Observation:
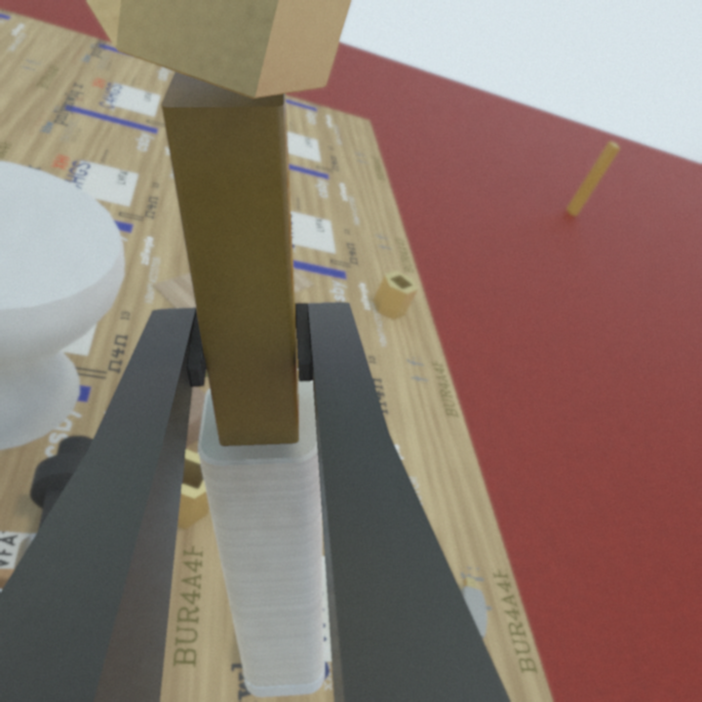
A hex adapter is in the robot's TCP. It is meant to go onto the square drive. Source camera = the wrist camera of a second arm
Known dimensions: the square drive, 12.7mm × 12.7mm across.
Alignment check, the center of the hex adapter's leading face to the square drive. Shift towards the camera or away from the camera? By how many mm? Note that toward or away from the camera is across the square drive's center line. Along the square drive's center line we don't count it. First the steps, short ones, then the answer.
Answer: Leading end at [209, 46], square drive at [226, 86]
Gap along the axis ≈ 4.0 mm
Pushed straight on, it lands at [213, 85]
Its miss has a component of 1.4 px away from the camera
Scale that way ≈ 3.04 px/mm
Offset = 1.4 / 3.04 = 0.5 mm
Final answer: 0.5 mm towards

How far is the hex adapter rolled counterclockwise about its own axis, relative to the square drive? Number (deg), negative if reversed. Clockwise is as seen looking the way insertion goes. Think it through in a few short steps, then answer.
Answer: Across its leading end, its midline runs from [92, 4] to [318, 85]
Matched to the square drive, that would run from [89, 7] to [318, 82]
So it's rolled about 5° clockwise
Final answer: -5

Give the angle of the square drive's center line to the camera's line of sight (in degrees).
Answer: 72

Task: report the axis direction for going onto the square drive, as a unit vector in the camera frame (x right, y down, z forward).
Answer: [-0.02, 0.76, 0.65]

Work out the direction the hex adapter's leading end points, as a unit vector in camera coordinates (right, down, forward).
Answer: [-0.33, 0.74, 0.59]
